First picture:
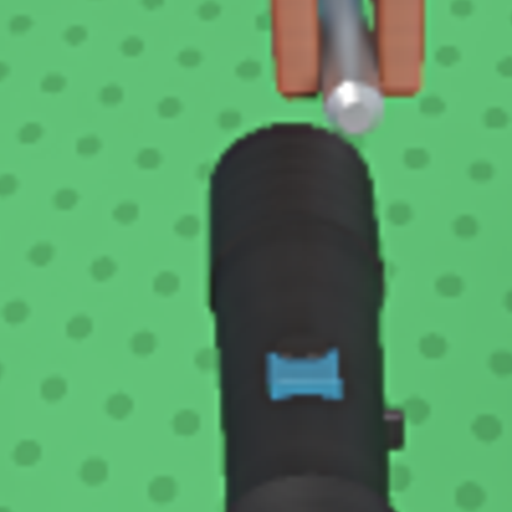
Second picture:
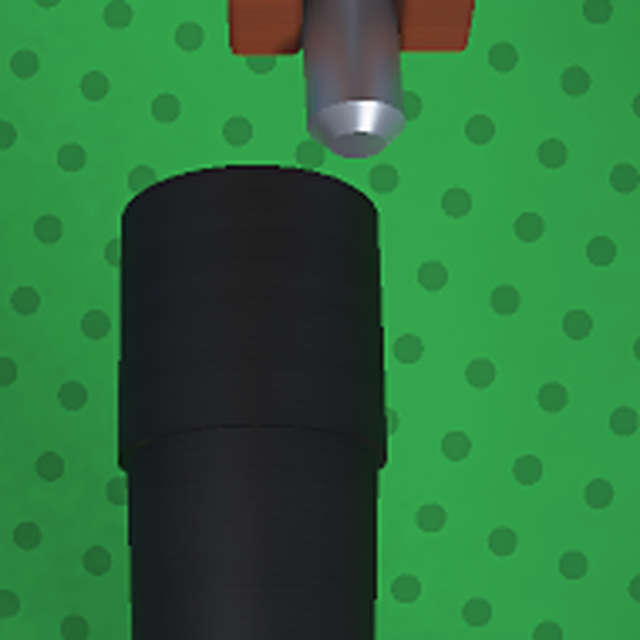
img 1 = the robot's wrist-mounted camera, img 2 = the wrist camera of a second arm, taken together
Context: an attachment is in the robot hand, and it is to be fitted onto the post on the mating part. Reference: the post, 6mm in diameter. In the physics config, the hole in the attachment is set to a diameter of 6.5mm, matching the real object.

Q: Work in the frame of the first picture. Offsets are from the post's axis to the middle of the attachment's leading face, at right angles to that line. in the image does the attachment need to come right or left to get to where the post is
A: right
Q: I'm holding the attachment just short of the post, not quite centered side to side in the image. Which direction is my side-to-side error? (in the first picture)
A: Leftward.
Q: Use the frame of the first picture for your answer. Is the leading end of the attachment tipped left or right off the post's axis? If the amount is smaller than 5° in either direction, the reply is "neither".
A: neither
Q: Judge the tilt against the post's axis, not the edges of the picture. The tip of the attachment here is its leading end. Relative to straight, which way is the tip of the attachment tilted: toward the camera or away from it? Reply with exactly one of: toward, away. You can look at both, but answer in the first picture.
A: toward
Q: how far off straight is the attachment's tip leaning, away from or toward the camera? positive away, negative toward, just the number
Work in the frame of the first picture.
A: -3°
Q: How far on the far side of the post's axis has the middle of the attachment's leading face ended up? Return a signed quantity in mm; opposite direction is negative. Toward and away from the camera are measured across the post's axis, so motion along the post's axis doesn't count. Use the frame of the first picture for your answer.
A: +6.8
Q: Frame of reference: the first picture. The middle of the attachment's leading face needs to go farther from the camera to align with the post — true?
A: No
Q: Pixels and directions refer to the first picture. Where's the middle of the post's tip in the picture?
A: (355, 117)
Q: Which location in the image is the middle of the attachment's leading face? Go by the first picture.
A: (290, 191)
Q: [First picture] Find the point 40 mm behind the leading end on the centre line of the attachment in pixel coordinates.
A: (306, 475)
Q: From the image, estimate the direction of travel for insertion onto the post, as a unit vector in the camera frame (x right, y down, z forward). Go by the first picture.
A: [0.00, -0.30, 0.95]
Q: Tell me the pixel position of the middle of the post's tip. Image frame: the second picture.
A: (357, 145)
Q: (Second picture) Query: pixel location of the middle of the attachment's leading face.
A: (249, 217)
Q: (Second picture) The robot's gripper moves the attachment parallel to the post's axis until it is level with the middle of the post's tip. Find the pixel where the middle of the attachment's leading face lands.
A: (249, 205)
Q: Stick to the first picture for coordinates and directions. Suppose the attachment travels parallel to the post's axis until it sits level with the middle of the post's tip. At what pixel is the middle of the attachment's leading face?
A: (290, 187)
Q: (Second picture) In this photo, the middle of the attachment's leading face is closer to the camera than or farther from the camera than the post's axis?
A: Farther
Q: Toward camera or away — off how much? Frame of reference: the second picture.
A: 7.1 mm away from the camera.
